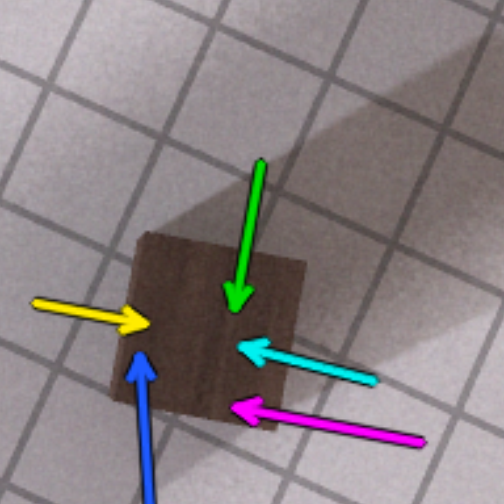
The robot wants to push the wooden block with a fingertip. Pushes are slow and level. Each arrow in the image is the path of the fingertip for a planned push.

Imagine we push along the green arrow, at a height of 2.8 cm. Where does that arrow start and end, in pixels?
From (261, 163) to (234, 307)

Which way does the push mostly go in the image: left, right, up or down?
down

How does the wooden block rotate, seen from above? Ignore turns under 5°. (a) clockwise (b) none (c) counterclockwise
a
